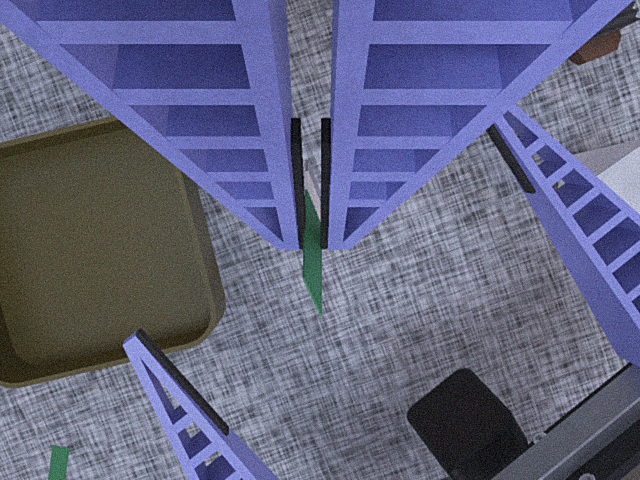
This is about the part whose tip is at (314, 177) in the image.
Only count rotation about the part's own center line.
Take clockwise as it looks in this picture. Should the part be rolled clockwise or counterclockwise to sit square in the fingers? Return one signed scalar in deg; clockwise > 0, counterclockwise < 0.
18

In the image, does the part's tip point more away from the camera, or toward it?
away
